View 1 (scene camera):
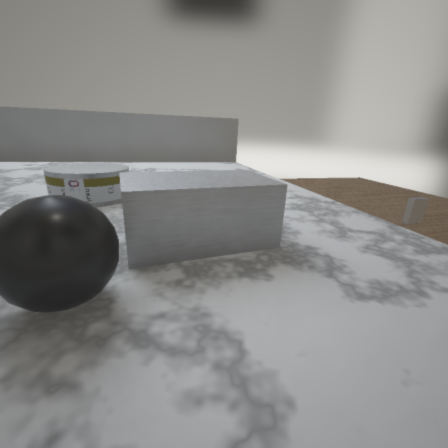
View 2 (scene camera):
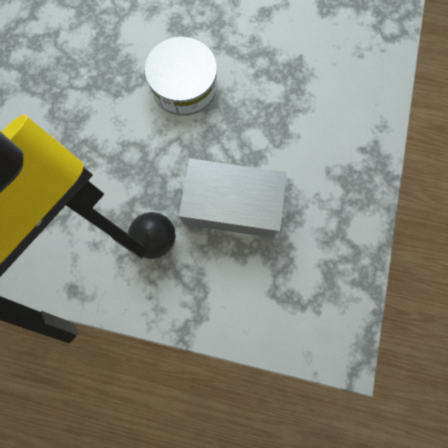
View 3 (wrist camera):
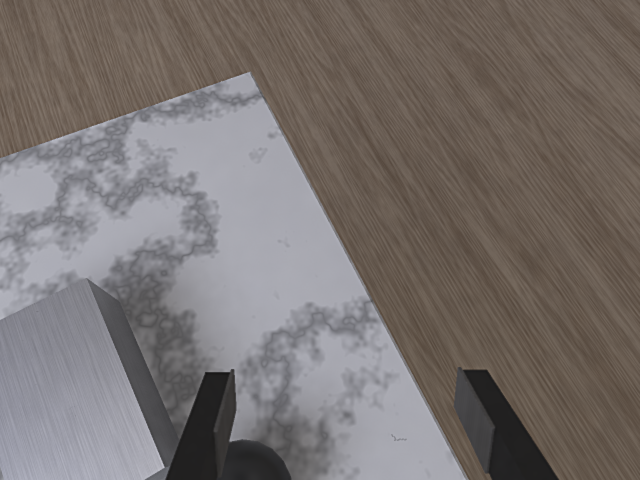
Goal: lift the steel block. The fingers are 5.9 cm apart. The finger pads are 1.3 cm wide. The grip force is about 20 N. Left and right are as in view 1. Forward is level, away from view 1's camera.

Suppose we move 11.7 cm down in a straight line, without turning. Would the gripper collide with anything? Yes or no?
No
